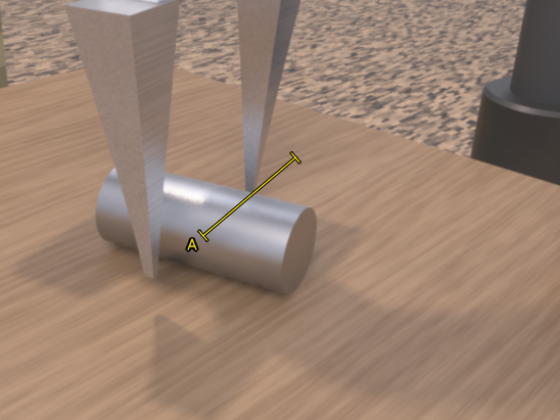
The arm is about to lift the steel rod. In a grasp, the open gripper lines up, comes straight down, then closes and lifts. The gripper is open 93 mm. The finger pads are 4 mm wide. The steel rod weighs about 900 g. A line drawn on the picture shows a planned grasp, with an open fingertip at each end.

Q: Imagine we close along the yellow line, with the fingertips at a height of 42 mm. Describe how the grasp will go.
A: The fingers miss it, and close on air.
